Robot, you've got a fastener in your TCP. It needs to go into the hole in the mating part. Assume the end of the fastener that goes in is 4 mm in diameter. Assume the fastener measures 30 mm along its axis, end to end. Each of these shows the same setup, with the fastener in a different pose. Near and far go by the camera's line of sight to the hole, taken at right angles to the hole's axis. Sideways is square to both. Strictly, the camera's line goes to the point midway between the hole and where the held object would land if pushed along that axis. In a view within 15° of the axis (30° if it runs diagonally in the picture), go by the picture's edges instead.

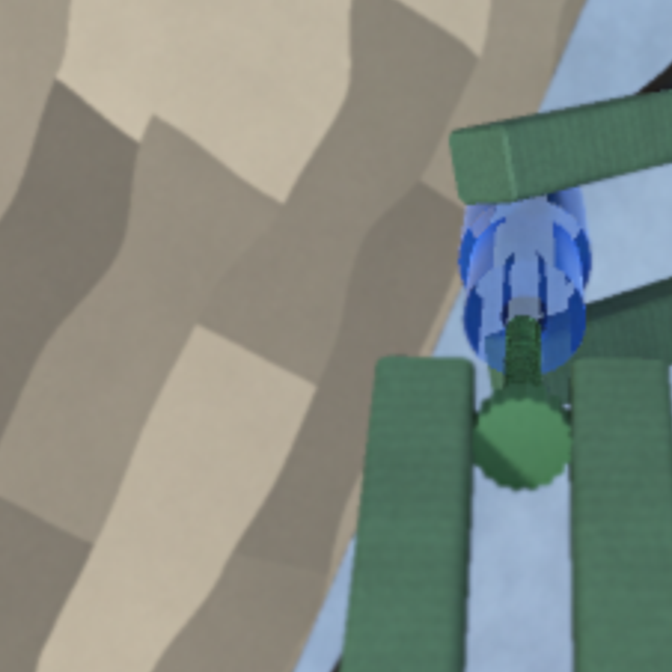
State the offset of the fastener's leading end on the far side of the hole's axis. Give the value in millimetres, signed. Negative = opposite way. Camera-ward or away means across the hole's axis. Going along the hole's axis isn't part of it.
-0.1

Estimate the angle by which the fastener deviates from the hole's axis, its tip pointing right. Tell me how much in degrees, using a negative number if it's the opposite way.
0

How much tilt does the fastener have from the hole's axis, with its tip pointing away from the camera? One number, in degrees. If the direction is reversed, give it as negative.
0

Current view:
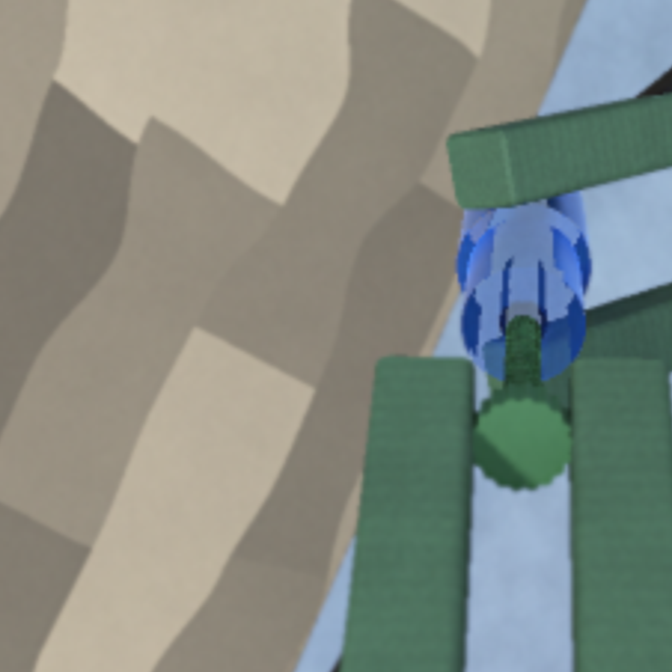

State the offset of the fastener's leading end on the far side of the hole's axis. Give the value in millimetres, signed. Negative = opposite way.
0.0

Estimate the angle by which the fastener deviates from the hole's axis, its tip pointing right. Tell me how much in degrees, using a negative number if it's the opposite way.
0

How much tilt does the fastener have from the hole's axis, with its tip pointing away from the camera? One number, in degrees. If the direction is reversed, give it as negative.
0

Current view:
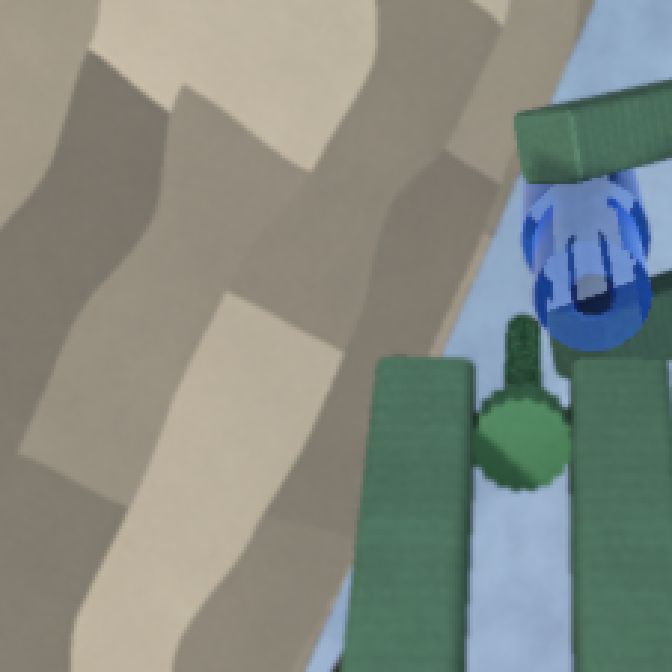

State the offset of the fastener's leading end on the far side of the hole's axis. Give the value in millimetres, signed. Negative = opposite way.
-0.7

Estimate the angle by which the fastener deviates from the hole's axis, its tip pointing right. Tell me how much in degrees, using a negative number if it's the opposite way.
0

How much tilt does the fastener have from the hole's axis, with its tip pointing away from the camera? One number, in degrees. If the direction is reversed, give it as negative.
1

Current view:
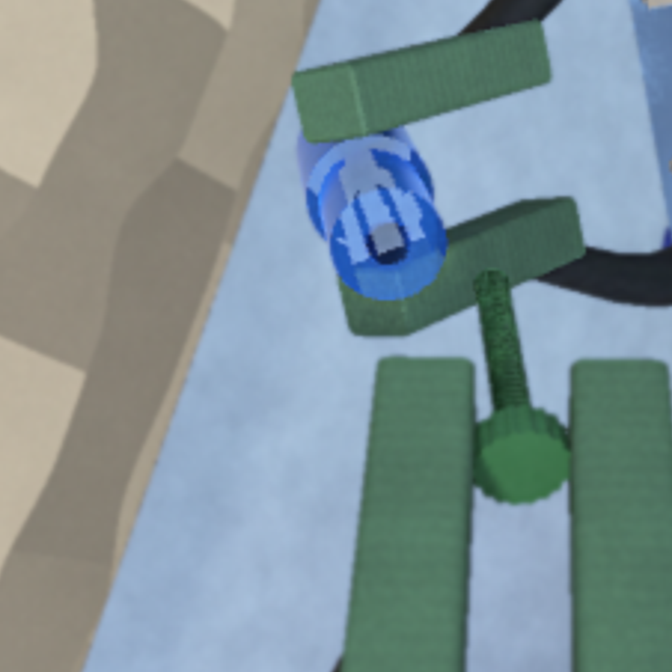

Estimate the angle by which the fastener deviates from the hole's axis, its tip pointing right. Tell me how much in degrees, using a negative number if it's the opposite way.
11

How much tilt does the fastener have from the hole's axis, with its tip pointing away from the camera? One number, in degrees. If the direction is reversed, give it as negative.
-14

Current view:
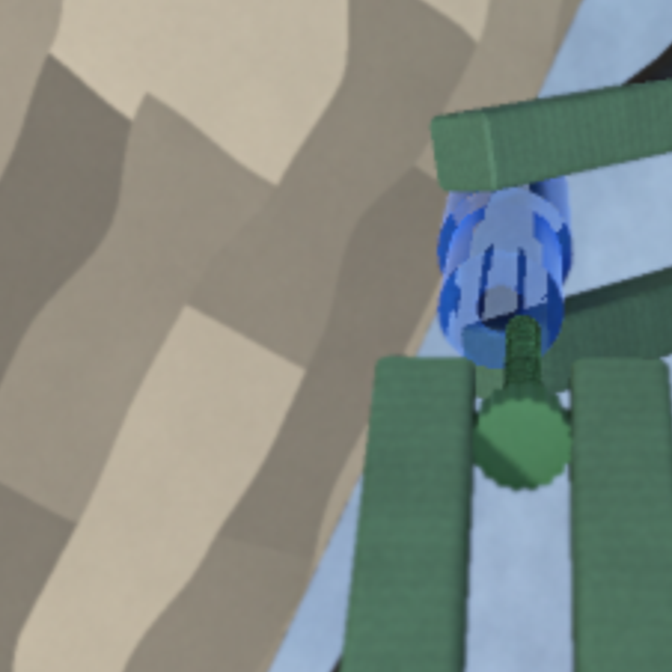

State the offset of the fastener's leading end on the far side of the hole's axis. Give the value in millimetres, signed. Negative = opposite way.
1.7

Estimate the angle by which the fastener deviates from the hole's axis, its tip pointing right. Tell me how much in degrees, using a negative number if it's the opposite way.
0

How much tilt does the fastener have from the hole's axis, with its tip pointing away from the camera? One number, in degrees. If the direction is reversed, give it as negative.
1

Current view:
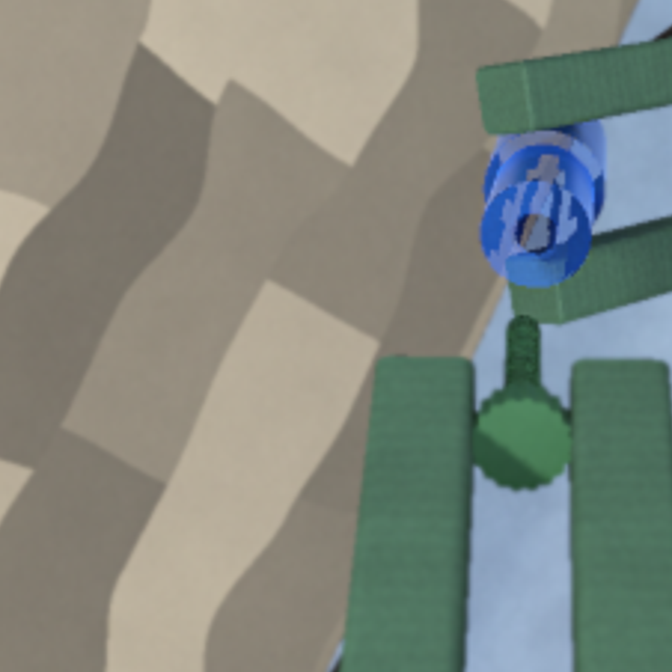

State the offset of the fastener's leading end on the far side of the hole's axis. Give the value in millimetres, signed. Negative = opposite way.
3.8

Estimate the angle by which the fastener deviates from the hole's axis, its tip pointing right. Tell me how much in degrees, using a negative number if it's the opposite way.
-3

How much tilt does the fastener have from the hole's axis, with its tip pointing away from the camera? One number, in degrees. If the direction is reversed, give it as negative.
1

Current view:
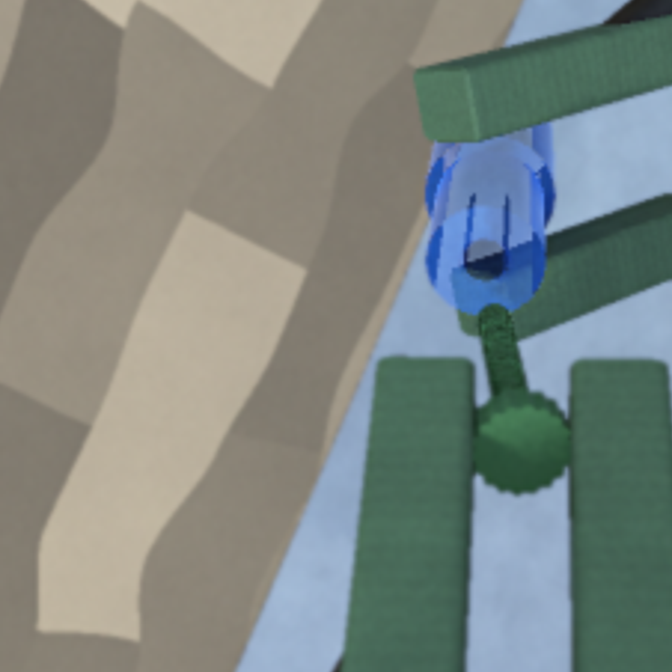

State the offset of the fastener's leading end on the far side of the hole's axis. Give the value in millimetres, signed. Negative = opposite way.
1.9

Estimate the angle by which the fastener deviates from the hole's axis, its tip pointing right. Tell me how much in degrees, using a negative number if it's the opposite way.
-6

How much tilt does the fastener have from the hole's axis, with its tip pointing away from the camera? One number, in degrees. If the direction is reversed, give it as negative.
2

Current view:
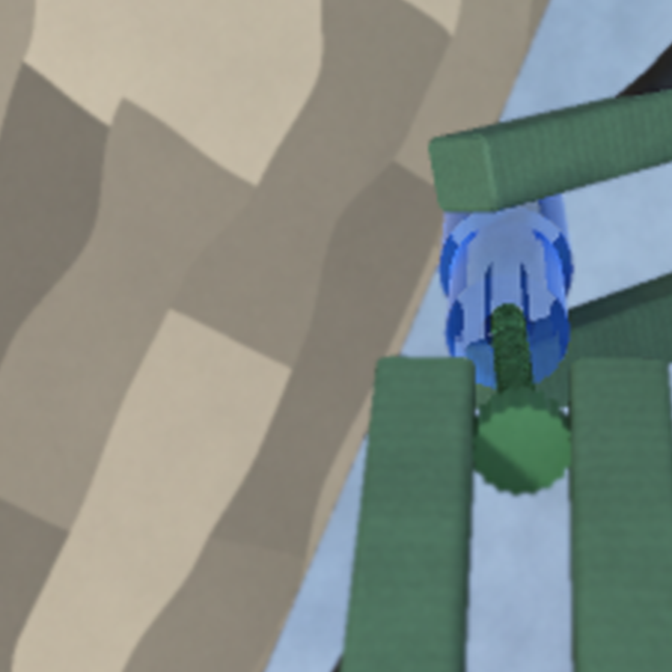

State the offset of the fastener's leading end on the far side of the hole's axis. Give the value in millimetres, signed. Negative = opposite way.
-2.5

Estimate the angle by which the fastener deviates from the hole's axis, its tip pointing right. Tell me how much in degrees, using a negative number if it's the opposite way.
-2

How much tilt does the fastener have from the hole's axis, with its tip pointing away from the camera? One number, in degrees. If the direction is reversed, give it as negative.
-3
